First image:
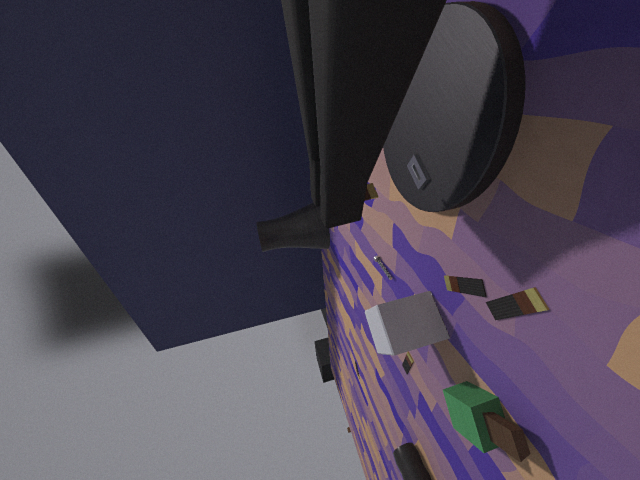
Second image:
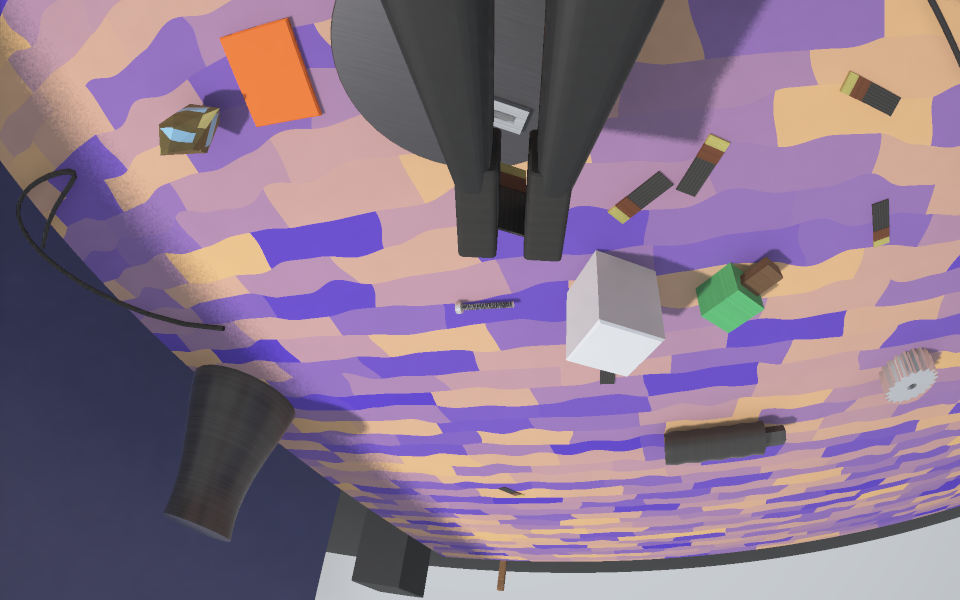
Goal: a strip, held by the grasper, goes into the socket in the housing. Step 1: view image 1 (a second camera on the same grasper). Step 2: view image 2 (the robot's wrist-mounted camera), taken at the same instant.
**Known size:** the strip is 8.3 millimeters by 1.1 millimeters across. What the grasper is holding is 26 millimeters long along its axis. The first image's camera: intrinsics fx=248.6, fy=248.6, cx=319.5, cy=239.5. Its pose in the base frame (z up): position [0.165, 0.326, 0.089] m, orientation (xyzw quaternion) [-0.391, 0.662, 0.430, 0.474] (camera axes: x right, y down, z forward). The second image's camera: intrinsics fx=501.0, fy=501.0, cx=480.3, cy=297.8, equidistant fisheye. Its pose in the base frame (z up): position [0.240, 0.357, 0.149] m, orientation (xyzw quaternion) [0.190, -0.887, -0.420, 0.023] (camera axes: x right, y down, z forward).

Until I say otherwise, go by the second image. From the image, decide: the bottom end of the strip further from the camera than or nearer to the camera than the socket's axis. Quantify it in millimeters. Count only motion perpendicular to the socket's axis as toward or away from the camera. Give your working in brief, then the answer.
The second image: tip at (511, 167), socket at (500, 115)
The first image: tip at (375, 190), socket at (416, 172)
Let g be the gap along the axis, d the offset away from the second image's camera, and s the offset to the right in the second image
s ≈ 5.6 mm
In the second image it looks 13.5 mm out along the axis: 0.48 g + 0.88 d - 0.03 s = 13.5
In the first image it looks 19.4 mm out along the axis: 0.84 g + 0.4 d - 0.38 s = 19.4
Solving: g = 24.6 mm, d = 2.1 mm
Answer: Further, 2.1 mm
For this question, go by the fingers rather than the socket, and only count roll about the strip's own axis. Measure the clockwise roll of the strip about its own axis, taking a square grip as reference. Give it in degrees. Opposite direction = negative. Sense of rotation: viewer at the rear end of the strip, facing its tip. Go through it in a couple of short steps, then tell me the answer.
Across its tip, its midline runs from (496, 162) to (525, 172)
Square in the fingers, that would run from (496, 166) to (526, 168)
So it's rolled about 19° clockwise
Answer: 19
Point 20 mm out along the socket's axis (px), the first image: (380, 178)
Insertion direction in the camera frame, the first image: [0.96, -0.20, 0.18]
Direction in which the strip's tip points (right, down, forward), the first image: [0.95, -0.25, 0.19]
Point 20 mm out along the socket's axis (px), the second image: (493, 149)
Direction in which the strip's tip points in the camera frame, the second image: [0.07, -0.77, 0.63]
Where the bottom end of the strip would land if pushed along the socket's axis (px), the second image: (517, 123)
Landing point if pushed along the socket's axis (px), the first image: (419, 182)
